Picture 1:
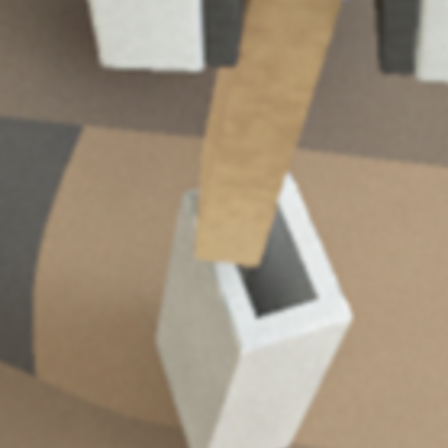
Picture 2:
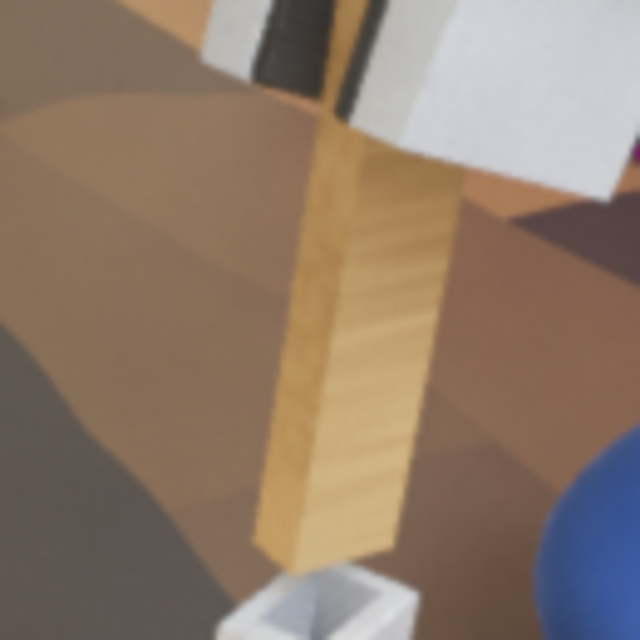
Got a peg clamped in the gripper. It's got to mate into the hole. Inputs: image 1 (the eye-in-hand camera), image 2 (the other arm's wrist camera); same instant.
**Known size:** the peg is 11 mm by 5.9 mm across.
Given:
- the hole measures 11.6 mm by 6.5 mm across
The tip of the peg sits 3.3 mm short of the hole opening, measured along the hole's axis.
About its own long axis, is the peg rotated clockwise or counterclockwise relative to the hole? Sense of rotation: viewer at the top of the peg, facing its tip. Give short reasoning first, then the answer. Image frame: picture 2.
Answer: Across its tip, its midline runs from [272, 558] to [372, 530]
Matched to the hole, that would run from [291, 570] to [354, 519]
So it's rolled about 24° clockwise
So: clockwise
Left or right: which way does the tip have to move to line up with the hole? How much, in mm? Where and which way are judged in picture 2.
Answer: right, 0.7 mm
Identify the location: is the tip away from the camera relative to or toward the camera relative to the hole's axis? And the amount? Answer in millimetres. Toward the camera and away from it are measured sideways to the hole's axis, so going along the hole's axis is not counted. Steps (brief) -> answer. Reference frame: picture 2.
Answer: Picture 2: tip at [323, 544], hole at [320, 605]
Picture 1: tip at [229, 206], hole at [265, 251]
Let g be the gap along the axis, d the offset away from picture 2's camera, and s the offset to the right in picture 2
s ≈ -0.7 mm
In picture 2 it looks 5.3 mm out along the axis: 0.85 g + 0.53 d = 5.3
In picture 1 it looks -4.5 mm across the axis (right is positive): -0.9 d + 0.44 s = -4.5
Solving: g = 3.3 mm, d = 4.7 mm
So: away, 4.7 mm
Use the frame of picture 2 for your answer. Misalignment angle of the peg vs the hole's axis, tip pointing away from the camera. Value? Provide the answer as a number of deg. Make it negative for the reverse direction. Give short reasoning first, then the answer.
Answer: Tip at [323, 544]
30 mm back along its center line: [379, 221]
If it were straight, that would be at [379, 221]
The difference has a component of 0.0 px toward the camera
At about 5.53 px/mm, that's 0.0 / 5.53 = 0.0 mm
Its top leans asin(0.0 / 30) = 0° that way
So: 0
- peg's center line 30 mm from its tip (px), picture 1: [273, 31]
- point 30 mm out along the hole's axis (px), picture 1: [317, 88]
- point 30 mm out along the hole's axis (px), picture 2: [377, 287]
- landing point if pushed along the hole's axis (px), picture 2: [317, 576]
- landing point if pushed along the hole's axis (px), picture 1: [225, 222]
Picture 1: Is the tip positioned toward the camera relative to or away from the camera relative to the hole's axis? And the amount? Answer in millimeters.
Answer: away, 1.6 mm
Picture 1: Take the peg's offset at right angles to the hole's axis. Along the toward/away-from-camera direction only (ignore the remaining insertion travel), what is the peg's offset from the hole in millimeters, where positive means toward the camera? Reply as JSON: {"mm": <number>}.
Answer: {"mm": -1.6}
